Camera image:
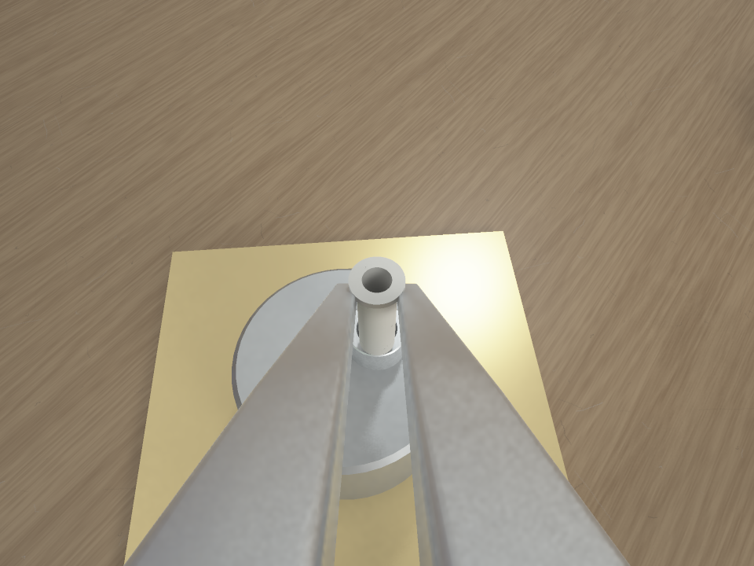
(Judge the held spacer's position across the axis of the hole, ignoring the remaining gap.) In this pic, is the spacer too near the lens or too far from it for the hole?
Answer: Too near
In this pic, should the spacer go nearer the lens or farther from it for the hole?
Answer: Farther
